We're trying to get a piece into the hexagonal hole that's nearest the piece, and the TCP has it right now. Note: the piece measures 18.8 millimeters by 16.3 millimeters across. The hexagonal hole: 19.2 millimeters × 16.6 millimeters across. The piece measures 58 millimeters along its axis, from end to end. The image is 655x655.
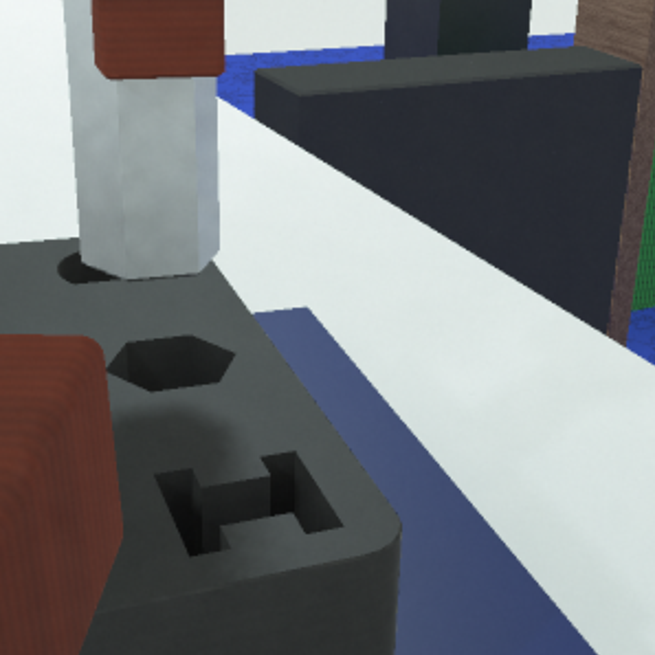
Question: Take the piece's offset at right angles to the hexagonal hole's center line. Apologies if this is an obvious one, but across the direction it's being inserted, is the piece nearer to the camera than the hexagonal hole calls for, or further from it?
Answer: nearer

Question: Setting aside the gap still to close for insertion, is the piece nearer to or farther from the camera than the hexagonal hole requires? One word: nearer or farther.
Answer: nearer

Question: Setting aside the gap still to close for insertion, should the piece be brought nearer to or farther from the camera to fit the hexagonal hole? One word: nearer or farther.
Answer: farther

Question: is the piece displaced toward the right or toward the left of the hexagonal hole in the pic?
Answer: toward the left
